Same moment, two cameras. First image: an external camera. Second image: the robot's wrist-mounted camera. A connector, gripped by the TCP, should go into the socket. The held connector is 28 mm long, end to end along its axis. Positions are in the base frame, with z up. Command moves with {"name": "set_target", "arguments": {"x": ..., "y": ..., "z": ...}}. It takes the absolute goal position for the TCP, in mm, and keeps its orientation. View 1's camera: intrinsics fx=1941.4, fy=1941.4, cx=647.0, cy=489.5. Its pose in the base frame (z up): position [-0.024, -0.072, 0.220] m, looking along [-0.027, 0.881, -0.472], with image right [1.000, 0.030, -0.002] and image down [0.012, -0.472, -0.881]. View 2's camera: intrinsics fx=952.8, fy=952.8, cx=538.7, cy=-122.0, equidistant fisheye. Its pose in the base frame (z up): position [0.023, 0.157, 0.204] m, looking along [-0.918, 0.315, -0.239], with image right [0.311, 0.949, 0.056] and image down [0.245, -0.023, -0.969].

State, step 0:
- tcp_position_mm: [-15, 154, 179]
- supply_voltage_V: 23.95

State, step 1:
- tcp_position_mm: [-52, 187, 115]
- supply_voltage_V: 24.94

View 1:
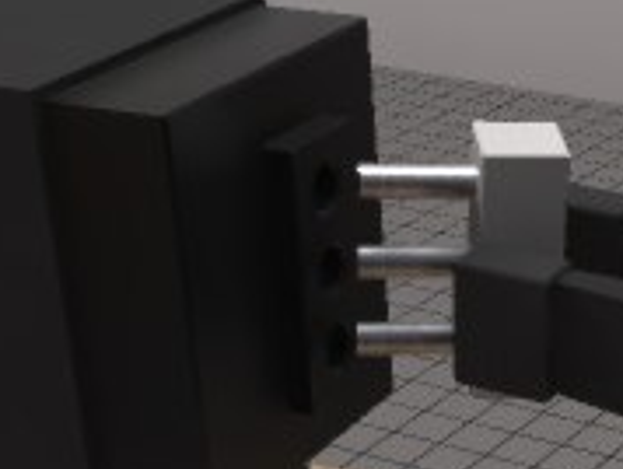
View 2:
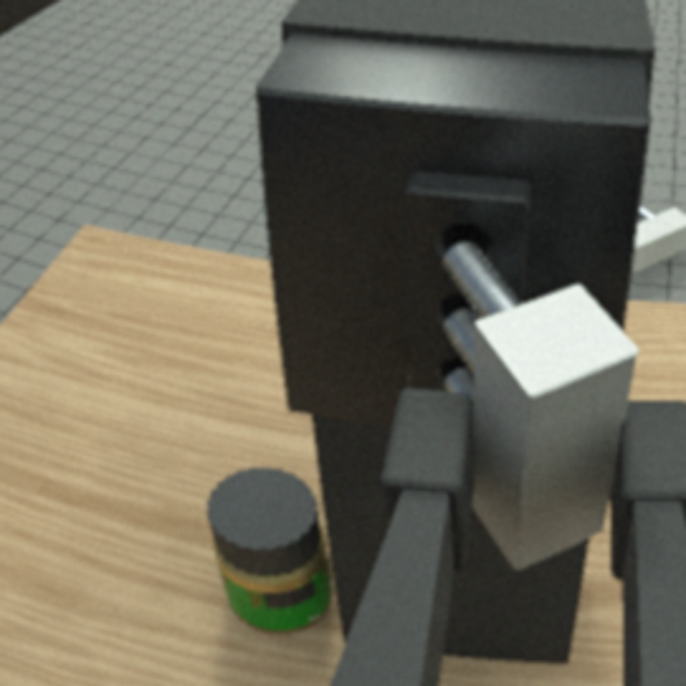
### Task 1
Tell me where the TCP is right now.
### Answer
[-52, 187, 115]

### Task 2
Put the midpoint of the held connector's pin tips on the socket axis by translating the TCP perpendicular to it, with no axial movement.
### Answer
{"name": "set_target", "arguments": {"x": -52, "y": 187, "z": 113}}

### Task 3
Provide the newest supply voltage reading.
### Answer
24.94 V
